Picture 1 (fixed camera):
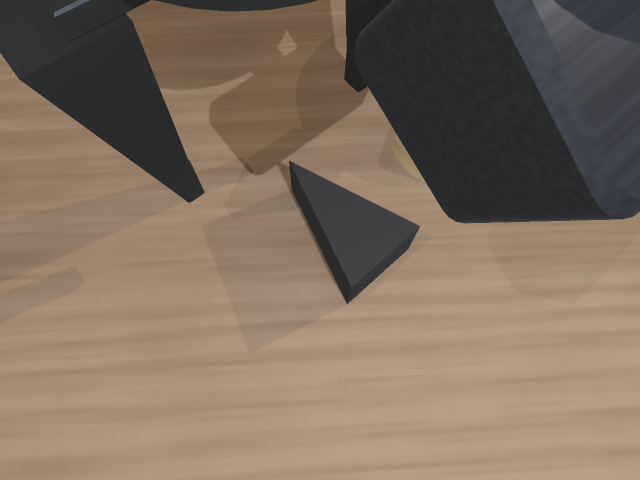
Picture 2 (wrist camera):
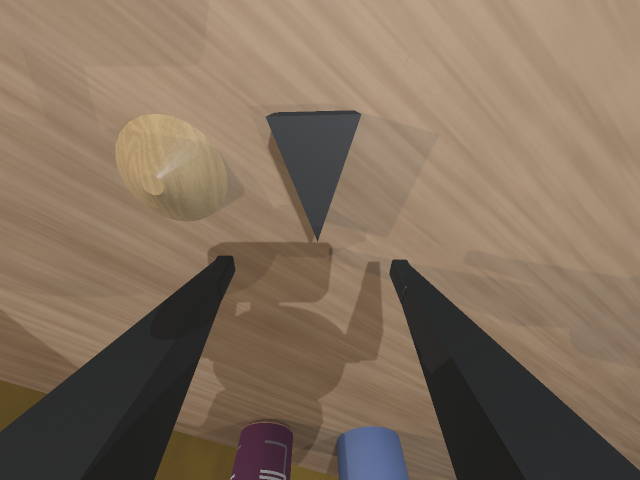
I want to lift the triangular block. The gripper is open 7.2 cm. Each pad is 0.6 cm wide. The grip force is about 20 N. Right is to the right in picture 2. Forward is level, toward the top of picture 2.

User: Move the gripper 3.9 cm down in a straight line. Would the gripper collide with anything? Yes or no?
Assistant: Yes
